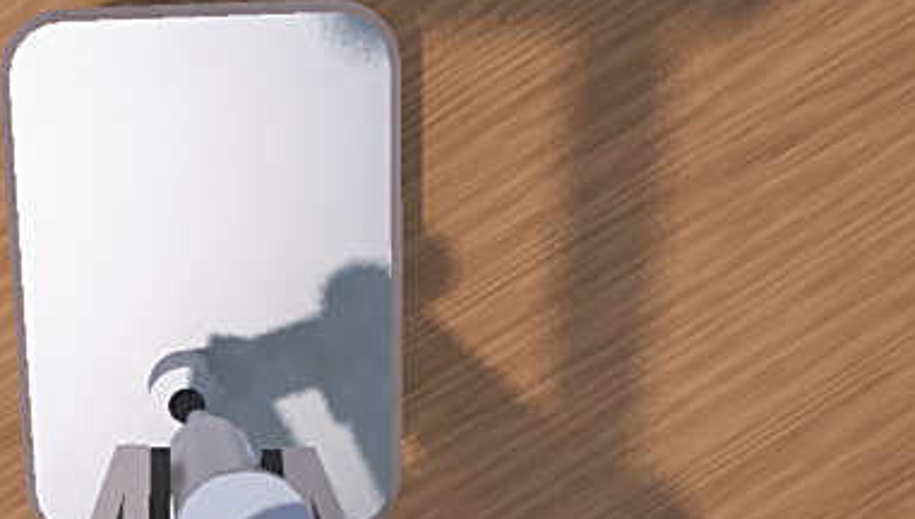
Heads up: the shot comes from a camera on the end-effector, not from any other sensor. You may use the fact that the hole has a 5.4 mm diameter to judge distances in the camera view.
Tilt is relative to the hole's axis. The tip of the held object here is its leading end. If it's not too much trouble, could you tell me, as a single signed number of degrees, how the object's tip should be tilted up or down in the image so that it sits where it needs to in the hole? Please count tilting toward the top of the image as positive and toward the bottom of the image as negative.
+2.9°
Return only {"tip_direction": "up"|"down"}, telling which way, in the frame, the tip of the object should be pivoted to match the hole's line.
{"tip_direction": "up"}
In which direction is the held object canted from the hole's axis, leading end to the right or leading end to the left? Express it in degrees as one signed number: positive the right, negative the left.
-1.6
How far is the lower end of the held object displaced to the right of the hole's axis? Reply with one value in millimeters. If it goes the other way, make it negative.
1.5
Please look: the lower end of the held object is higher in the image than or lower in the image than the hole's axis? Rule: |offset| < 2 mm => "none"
none
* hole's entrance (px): [186, 405]
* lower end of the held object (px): [199, 423]
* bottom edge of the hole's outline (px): [186, 424]
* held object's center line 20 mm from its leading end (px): [208, 456]
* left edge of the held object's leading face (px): [185, 423]
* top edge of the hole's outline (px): [186, 387]
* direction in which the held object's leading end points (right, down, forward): [-0.05, -0.18, 0.98]
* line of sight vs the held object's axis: 12.0 degrees
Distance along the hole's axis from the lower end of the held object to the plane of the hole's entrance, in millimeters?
Hard to tell when looking along the axis: about 0 to 14 mm. A side view would settle it.
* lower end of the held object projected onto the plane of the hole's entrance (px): [197, 405]
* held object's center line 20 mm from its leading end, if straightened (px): [203, 464]
